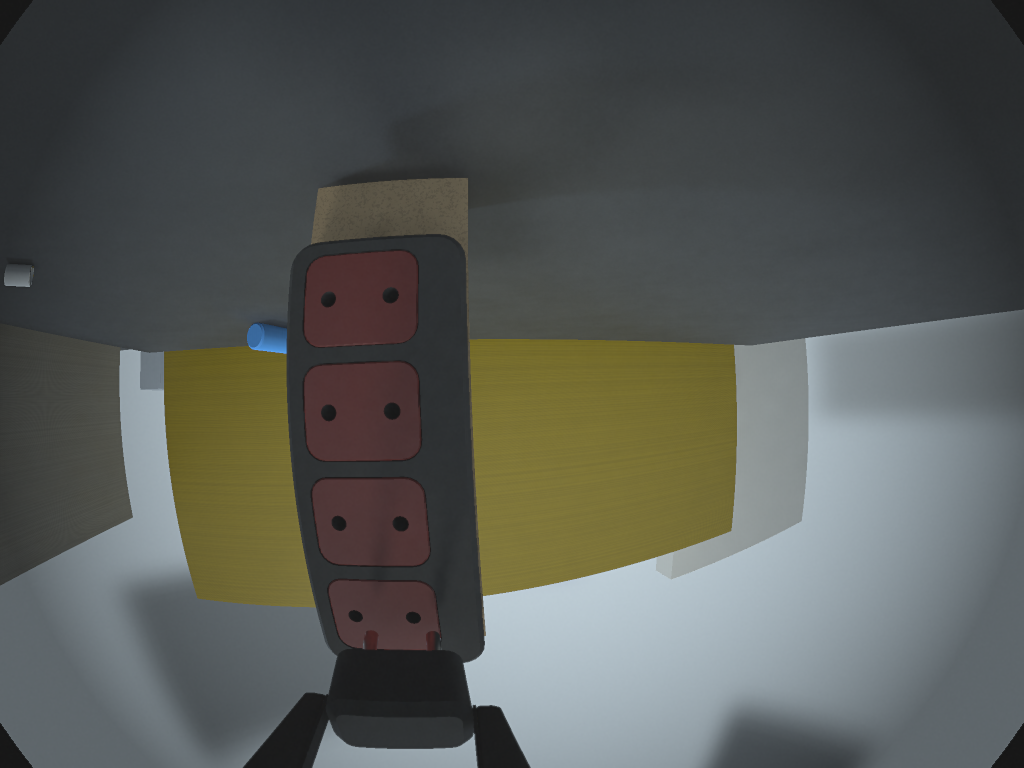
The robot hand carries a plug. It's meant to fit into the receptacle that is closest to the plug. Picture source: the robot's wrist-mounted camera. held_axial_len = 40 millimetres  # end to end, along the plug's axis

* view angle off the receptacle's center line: 36 deg
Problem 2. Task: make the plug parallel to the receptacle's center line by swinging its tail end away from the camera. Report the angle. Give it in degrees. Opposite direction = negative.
-2
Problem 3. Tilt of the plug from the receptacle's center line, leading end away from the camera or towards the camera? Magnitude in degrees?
towards, 2 deg
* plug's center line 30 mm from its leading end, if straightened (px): [389, 700]
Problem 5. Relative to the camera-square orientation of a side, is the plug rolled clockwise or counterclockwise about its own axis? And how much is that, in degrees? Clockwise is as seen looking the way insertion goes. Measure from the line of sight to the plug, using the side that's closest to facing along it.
counterclockwise, 7 deg
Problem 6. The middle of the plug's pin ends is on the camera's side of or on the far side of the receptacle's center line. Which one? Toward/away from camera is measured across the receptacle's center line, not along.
far side
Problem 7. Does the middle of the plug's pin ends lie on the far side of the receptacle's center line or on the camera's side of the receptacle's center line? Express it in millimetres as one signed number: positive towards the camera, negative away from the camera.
-2
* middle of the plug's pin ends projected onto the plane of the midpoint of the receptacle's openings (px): [403, 627]
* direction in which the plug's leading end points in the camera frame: [-0.22, -0.04, 0.97]
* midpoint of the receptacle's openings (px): [384, 617]
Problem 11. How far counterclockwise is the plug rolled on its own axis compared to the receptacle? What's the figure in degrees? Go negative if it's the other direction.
-4
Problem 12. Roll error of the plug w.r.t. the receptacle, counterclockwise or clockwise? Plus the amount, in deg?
clockwise, 4 deg
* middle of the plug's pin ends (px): [402, 635]
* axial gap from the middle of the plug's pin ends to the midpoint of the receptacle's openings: 5 mm
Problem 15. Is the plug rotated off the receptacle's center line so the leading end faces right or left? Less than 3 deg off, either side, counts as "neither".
left
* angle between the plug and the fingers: 6 deg
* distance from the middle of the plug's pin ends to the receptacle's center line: 7 mm
